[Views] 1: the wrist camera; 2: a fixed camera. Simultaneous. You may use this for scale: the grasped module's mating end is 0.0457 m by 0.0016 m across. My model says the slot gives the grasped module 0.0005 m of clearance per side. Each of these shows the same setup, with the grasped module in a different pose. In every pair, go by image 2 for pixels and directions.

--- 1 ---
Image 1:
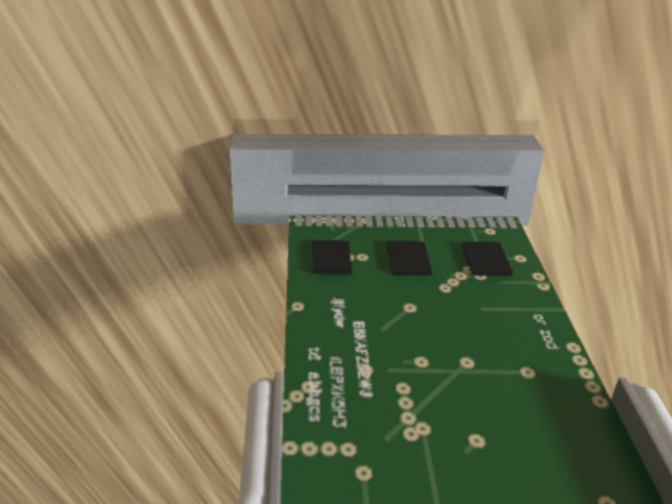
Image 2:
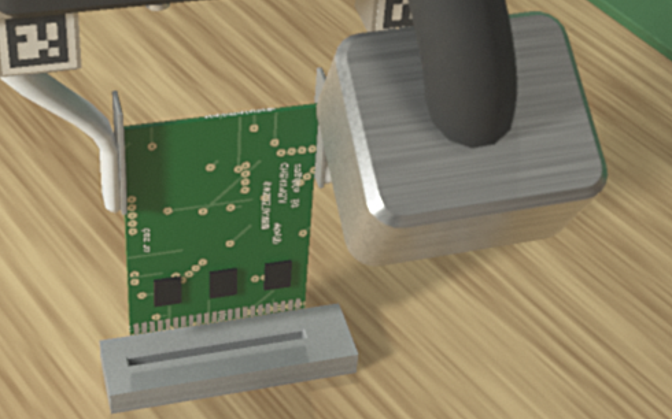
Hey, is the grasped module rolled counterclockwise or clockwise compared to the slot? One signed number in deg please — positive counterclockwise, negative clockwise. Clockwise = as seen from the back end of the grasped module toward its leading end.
0.0
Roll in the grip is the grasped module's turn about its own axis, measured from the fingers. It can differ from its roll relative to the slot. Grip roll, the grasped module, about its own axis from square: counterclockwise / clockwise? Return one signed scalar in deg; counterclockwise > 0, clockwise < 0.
0.0
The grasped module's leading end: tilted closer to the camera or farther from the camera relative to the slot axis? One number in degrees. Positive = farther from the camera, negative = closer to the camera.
0.0
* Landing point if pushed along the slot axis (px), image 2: [217, 346]

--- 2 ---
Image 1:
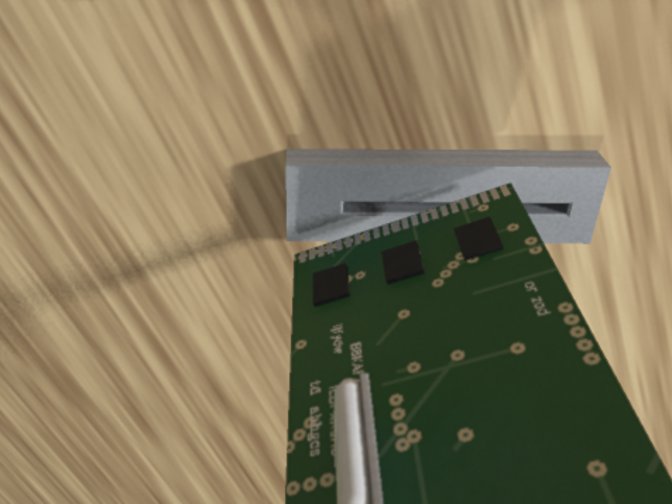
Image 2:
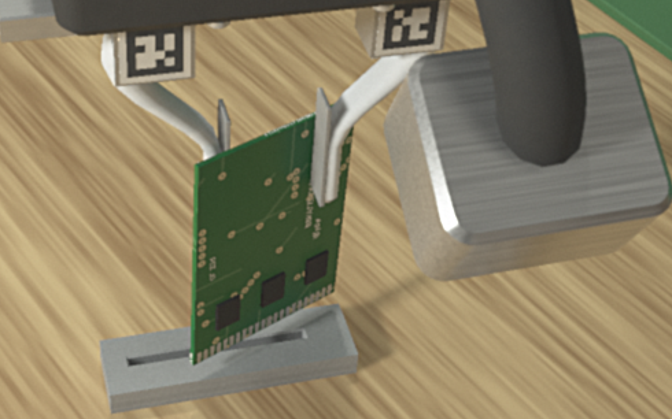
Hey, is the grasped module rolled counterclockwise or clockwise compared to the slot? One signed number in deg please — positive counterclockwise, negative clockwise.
23.1
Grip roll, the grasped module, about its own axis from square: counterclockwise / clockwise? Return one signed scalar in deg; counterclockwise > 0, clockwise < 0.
23.1
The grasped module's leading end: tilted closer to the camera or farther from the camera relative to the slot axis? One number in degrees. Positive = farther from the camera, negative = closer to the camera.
0.9
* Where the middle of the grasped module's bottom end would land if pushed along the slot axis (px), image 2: [263, 340]

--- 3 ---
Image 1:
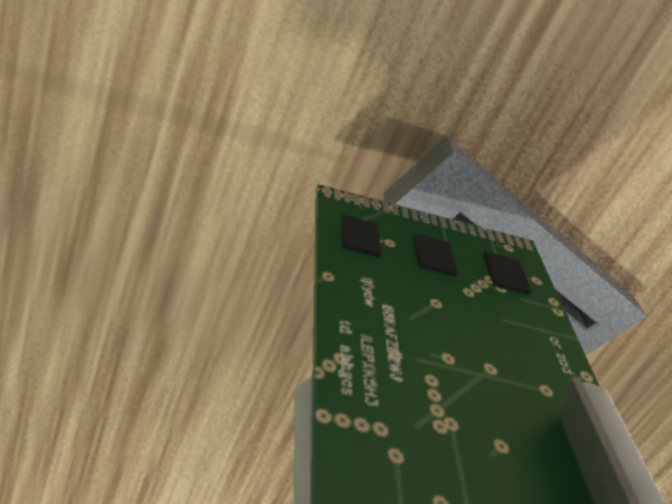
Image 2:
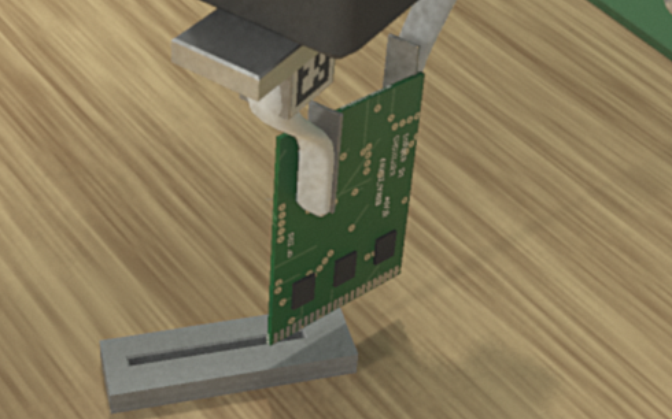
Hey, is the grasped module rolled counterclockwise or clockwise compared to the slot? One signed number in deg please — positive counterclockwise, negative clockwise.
24.9
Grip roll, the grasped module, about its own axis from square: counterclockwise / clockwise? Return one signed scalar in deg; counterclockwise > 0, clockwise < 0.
-15.9
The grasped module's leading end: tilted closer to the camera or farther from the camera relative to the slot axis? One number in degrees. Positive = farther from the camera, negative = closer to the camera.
-2.1
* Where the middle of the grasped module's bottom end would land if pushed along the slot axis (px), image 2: [334, 323]

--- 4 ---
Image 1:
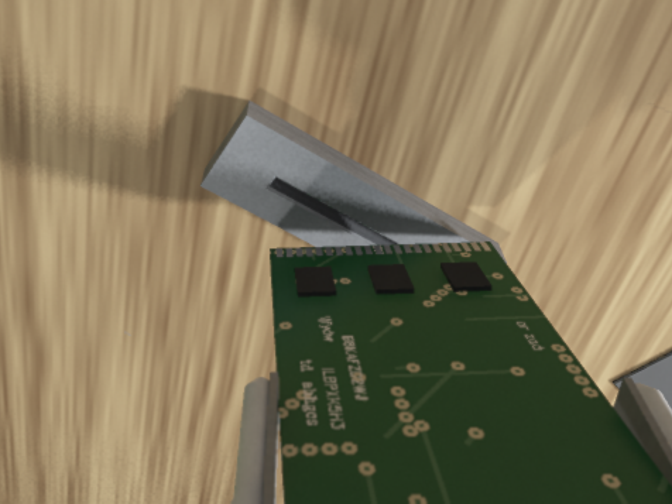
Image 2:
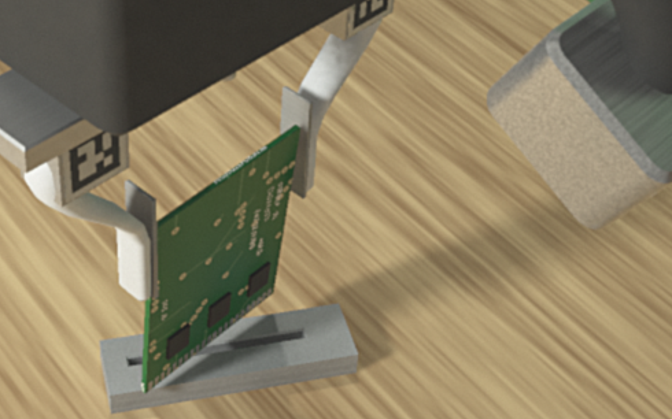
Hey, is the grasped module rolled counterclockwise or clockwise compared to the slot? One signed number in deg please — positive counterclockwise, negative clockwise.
32.4
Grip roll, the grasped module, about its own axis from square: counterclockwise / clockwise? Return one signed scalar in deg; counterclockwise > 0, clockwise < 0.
0.3
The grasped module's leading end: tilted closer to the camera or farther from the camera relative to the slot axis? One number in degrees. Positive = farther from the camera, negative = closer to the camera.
9.4
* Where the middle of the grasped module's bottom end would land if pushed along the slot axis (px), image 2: [209, 350]

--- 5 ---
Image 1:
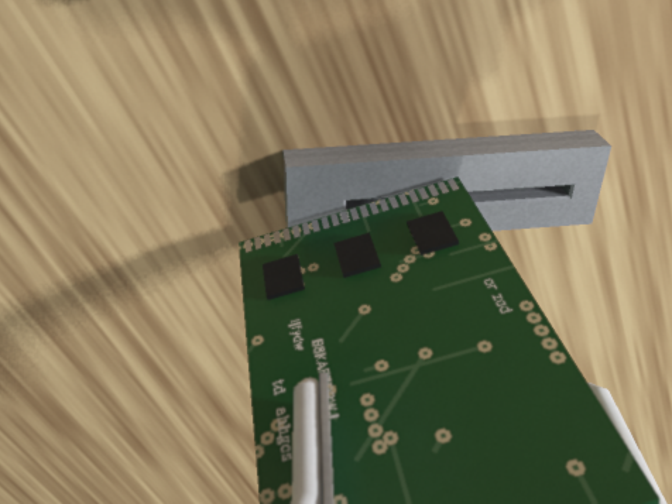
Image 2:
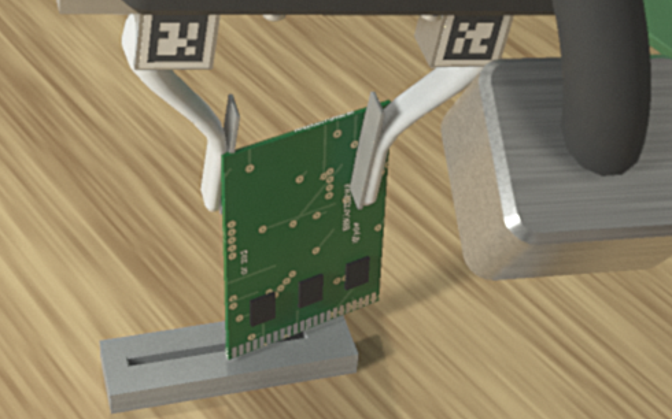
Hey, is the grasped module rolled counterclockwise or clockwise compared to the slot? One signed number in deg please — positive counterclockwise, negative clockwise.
14.7
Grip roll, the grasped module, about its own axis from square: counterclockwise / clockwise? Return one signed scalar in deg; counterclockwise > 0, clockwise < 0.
15.7
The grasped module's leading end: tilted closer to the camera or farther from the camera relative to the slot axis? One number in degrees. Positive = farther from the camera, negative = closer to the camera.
-1.7
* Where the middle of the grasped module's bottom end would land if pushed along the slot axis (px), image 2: [304, 333]

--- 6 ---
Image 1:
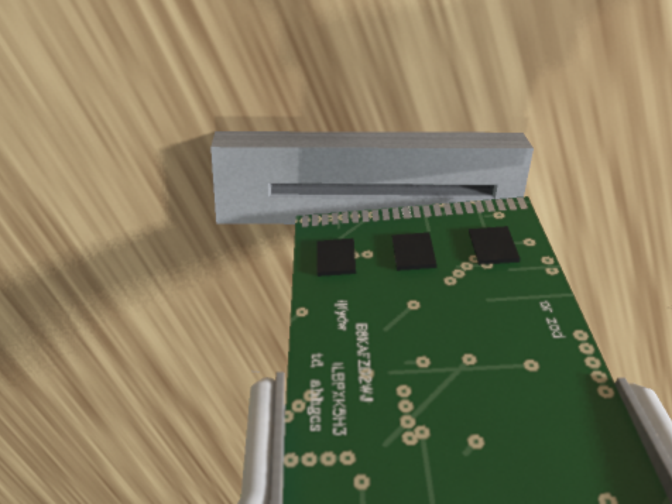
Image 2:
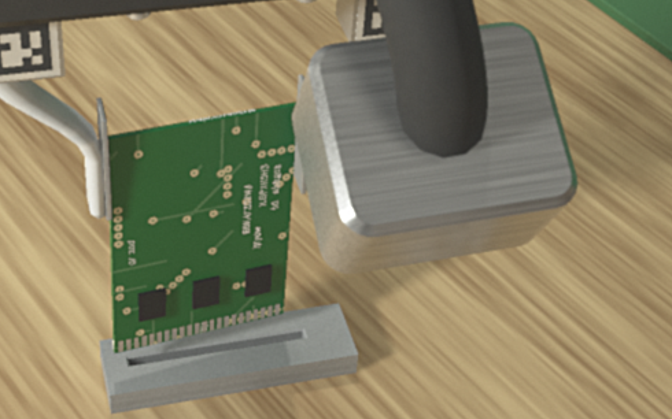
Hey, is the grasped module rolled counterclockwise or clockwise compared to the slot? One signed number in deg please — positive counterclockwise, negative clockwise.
7.5
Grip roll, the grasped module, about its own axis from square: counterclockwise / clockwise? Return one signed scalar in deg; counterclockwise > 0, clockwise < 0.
7.5
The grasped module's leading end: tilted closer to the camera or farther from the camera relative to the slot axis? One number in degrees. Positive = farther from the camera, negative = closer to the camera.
-3.3
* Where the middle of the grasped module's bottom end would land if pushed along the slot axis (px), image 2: [200, 350]
